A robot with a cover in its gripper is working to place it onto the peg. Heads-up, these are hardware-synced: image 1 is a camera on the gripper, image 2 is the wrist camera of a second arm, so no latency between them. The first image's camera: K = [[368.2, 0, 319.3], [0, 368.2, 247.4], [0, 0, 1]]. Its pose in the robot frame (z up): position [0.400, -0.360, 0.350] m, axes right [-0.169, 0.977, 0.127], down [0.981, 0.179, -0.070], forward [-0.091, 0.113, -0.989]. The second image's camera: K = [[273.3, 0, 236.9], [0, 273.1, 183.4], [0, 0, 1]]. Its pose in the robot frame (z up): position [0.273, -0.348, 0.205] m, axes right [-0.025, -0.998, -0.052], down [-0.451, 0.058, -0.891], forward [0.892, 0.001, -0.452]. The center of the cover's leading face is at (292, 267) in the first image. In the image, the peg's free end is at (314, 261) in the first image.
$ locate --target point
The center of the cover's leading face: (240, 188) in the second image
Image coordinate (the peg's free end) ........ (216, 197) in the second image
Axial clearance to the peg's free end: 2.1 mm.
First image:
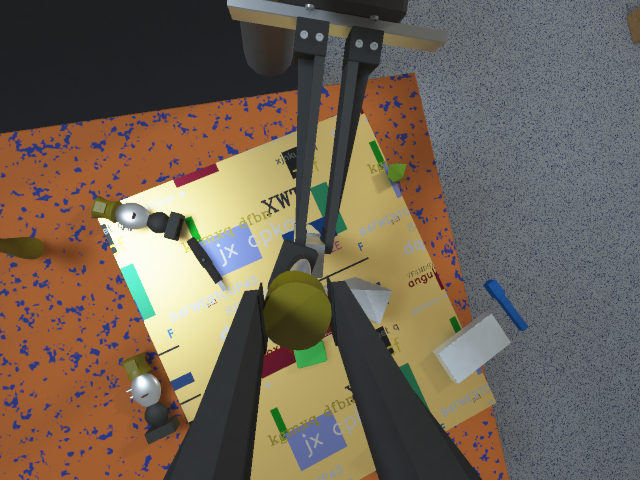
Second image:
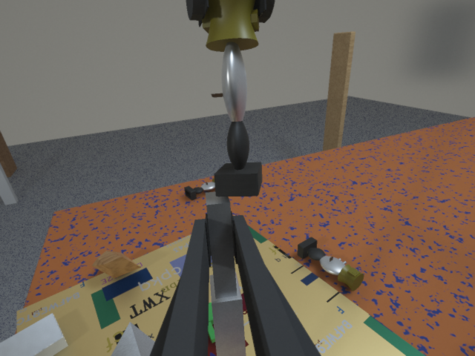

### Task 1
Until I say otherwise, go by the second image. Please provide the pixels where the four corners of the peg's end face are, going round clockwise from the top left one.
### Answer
(205, 192), (226, 190), (230, 202), (206, 205)

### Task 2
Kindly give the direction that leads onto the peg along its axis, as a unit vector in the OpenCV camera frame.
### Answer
[0.06, 0.96, 0.26]

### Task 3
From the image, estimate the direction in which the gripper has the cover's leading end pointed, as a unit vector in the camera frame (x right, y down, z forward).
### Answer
[0.06, 0.97, 0.25]

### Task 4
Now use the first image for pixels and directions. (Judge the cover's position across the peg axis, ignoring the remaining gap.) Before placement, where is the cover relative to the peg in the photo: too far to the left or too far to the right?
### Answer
It's too far to the left.

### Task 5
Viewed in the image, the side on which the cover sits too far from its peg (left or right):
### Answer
Left

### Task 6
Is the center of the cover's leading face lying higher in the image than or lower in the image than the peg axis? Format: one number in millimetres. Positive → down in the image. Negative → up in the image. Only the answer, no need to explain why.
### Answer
3.2

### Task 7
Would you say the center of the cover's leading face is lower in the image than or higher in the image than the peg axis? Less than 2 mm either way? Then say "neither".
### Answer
Lower

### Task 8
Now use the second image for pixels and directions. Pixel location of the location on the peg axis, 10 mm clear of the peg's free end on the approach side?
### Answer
(215, 177)

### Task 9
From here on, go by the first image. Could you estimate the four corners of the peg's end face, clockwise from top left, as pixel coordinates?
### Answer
(306, 243), (325, 244), (322, 278), (304, 277)

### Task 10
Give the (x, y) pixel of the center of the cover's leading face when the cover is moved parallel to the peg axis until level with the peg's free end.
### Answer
(292, 266)

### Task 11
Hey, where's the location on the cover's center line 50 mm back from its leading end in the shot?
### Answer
(294, 290)

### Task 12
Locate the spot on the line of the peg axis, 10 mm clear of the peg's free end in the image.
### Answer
(316, 264)

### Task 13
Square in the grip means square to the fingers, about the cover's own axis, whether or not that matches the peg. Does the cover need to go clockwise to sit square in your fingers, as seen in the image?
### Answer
No

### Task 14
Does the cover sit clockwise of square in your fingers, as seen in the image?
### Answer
Yes

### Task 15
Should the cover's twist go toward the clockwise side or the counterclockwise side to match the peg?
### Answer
counterclockwise

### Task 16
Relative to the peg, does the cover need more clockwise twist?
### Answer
No.

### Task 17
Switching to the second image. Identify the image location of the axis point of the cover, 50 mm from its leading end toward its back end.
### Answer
(234, 82)

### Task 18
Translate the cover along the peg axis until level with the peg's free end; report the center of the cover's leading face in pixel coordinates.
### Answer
(241, 192)

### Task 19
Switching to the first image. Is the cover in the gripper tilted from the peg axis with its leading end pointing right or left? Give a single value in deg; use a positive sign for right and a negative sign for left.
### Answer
0

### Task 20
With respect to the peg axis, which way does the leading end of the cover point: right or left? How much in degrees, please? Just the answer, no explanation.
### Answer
0 degrees
